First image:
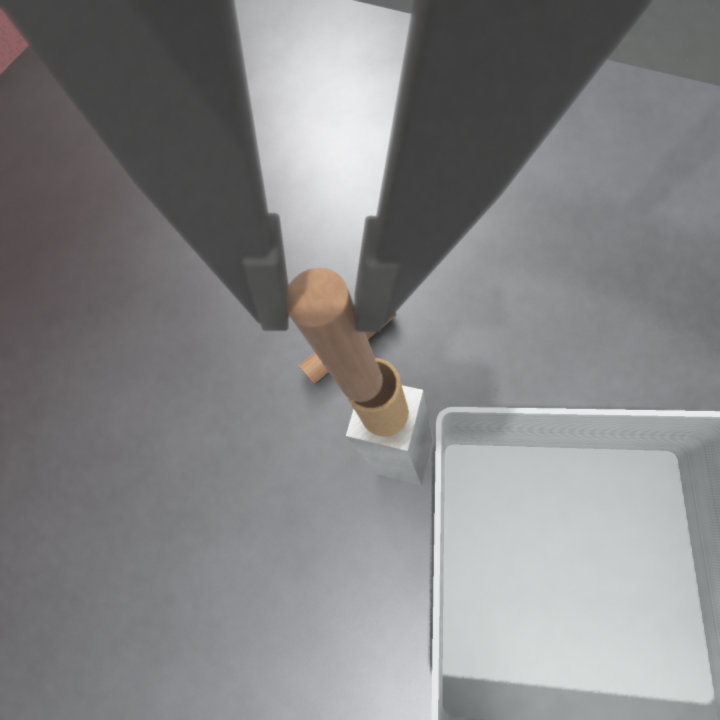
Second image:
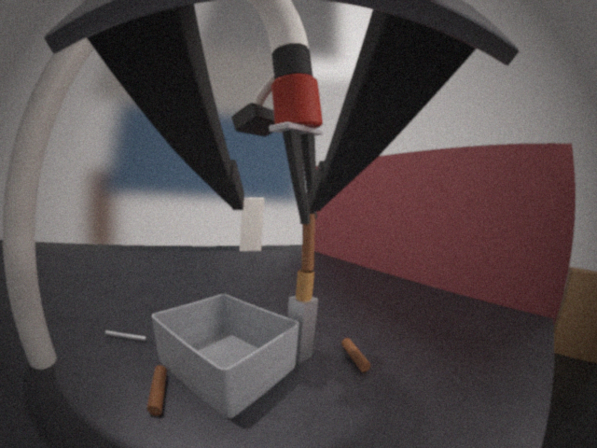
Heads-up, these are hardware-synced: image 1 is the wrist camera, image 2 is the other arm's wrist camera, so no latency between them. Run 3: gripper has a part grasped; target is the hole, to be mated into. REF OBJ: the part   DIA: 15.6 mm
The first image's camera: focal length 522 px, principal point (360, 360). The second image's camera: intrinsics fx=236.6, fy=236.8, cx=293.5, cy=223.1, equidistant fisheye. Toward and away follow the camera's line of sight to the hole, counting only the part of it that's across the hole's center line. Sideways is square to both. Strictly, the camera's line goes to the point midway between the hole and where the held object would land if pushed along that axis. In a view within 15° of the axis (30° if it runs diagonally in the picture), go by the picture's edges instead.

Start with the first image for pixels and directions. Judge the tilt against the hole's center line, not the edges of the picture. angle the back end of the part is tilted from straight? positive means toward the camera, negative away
+3°

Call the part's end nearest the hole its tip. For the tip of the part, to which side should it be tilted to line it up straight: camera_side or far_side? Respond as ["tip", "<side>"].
["tip", "camera_side"]

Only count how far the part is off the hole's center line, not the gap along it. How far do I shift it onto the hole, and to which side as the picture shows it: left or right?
3 mm to the right

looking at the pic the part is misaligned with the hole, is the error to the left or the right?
to the left

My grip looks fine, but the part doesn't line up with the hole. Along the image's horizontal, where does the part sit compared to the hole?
To the left of it.

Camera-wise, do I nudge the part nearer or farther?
nearer
